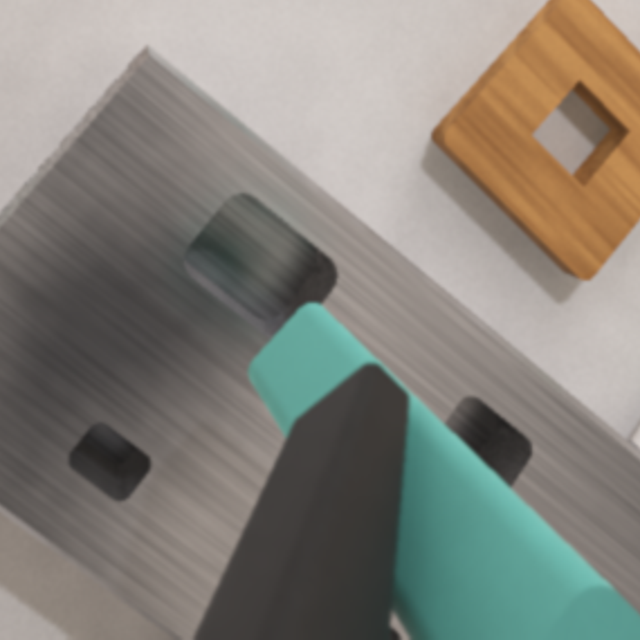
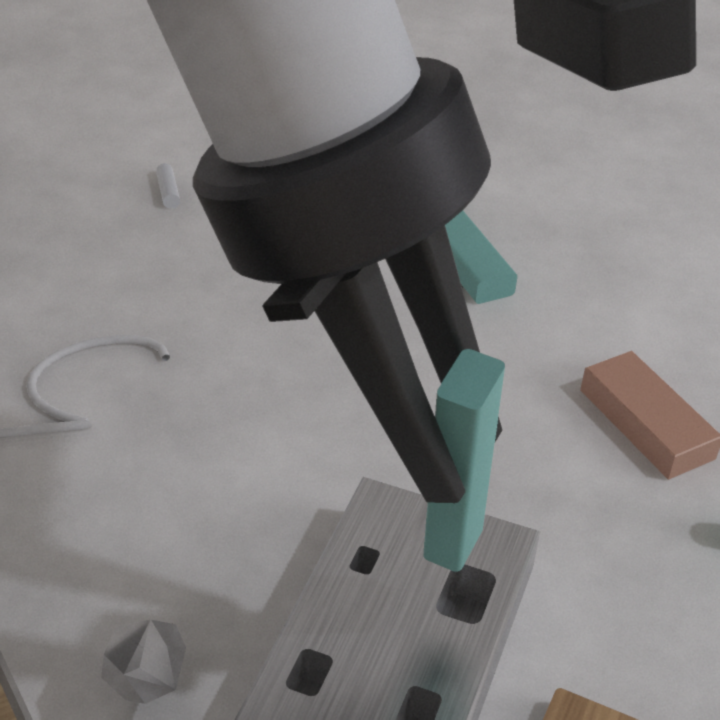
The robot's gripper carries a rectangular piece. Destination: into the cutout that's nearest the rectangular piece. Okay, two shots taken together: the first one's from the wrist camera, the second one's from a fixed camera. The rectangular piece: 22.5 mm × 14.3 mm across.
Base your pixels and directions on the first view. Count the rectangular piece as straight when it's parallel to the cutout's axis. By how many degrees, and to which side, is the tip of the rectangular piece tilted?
4° to the left

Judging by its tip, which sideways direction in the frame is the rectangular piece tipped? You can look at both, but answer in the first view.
Left

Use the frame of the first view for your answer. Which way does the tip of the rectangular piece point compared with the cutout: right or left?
Left

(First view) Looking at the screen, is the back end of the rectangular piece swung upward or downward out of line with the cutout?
downward

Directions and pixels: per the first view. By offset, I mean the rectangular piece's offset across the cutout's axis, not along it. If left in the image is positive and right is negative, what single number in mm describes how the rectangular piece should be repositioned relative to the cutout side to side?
+4.4 mm

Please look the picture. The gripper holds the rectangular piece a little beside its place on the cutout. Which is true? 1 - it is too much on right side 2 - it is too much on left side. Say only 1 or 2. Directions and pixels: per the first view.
1

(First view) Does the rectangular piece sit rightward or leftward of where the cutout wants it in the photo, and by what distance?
Rightward, 4.4 mm

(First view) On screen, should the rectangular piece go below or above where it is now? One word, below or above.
above

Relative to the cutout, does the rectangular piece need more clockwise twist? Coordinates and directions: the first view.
No.
